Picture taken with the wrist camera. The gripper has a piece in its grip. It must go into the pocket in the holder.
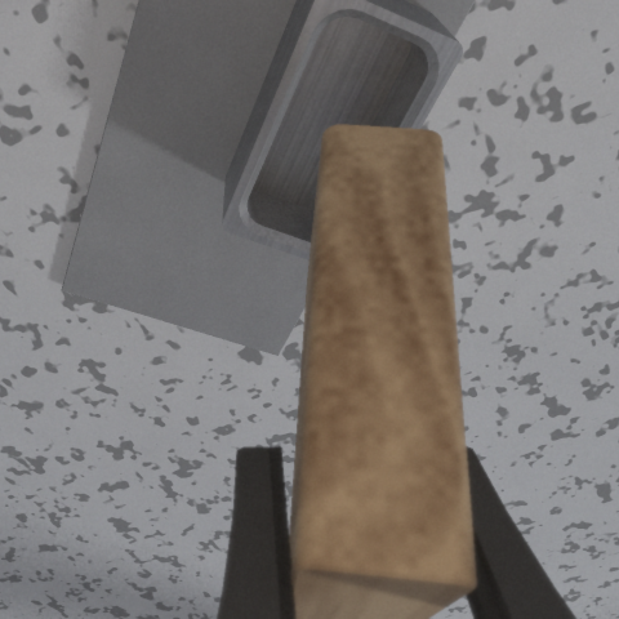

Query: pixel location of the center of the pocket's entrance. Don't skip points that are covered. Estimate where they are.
(332, 145)
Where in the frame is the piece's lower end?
(364, 221)
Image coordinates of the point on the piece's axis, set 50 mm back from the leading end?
(361, 465)
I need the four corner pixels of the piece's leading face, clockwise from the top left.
(326, 123), (442, 130), (393, 292), (308, 286)
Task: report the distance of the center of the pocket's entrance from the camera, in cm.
16.5 cm
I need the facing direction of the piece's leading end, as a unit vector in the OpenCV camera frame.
[0.10, -0.84, 0.53]
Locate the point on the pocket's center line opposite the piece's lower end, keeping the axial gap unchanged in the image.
(350, 220)
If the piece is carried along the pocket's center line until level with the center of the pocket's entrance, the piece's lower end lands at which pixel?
(343, 146)
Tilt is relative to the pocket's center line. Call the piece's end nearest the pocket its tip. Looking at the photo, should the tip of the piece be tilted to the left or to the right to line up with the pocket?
To the left.
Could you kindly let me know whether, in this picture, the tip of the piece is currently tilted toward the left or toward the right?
The tip is tilted toward the right.
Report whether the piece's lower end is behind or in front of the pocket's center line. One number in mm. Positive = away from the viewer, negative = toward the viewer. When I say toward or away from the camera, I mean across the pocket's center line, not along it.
0.9
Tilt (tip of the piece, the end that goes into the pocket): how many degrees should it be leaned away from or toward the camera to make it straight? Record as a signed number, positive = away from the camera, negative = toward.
18°
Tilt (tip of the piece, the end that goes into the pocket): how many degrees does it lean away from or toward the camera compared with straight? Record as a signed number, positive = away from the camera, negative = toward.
-18°
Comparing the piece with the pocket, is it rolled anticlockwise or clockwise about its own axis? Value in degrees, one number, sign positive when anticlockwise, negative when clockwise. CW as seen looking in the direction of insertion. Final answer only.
21
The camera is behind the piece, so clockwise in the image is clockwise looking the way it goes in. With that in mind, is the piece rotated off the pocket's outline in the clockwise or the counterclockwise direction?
It's rotated off in the counterclockwise direction.
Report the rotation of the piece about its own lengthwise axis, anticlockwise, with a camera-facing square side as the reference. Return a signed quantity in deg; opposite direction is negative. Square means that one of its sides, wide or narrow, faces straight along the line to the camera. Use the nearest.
-7
